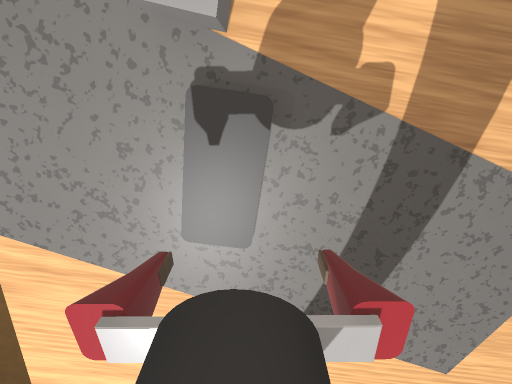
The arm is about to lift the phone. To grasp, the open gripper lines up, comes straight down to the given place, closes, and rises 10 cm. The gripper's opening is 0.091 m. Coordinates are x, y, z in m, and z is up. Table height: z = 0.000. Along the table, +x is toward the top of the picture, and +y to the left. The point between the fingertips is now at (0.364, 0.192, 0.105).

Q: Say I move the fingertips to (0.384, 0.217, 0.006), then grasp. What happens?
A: It's held firmly, and lifts cleanly.
